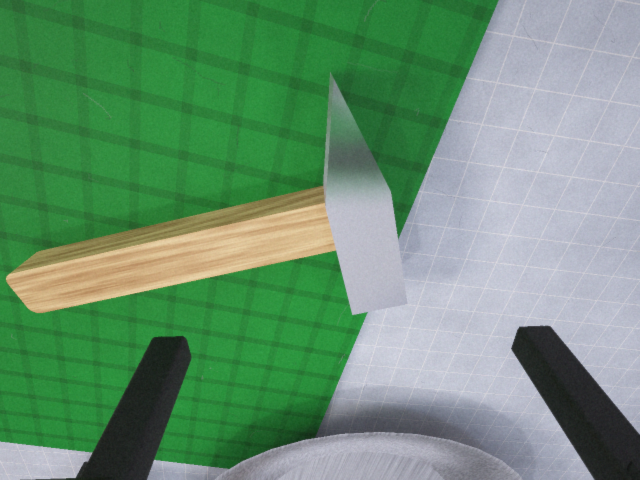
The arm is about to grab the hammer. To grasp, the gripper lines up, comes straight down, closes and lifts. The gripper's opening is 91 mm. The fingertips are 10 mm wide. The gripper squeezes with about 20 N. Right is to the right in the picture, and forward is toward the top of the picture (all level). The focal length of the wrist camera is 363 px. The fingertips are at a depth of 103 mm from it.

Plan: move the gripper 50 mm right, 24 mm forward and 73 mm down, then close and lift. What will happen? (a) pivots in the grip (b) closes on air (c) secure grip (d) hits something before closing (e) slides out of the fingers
d

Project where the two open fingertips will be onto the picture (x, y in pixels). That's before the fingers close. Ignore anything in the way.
(347, 174) and (557, 169)

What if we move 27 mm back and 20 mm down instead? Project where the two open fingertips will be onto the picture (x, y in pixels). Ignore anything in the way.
(219, 355) and (465, 348)

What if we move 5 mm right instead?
(208, 343) and (527, 334)

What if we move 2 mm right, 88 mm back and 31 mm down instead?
(245, 430) and (435, 424)

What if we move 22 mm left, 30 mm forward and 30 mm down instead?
(132, 204) and (422, 197)

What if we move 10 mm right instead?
(227, 342) and (546, 333)
